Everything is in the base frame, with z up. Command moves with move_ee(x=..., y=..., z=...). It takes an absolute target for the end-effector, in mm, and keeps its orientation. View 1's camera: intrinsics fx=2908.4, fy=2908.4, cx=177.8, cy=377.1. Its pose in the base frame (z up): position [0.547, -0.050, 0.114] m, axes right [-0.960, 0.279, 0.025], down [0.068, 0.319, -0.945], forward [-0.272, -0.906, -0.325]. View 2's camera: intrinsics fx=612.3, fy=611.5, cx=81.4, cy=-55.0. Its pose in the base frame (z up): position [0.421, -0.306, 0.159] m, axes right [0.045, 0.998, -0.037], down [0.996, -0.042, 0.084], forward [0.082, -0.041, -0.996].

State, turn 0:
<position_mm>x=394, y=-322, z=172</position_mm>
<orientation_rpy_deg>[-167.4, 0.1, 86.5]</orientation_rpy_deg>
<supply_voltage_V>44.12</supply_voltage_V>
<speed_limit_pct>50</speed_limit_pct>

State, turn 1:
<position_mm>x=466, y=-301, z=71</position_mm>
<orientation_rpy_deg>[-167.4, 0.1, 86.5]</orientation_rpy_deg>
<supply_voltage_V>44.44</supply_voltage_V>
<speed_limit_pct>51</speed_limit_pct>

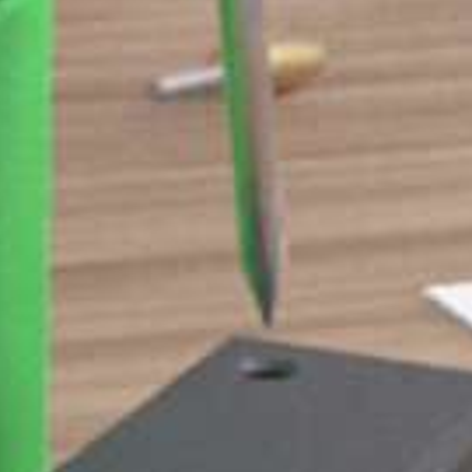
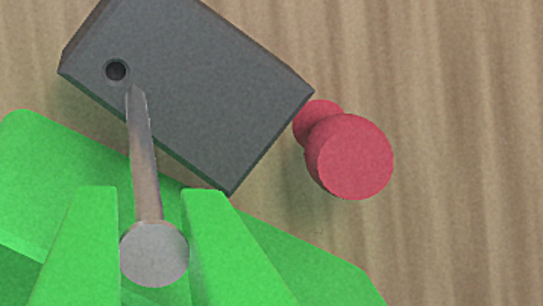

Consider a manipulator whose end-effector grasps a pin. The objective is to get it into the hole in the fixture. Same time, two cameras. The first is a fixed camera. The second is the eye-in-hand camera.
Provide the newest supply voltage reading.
44.44 V

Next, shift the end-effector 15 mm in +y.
move_ee(x=466, y=-286, z=71)
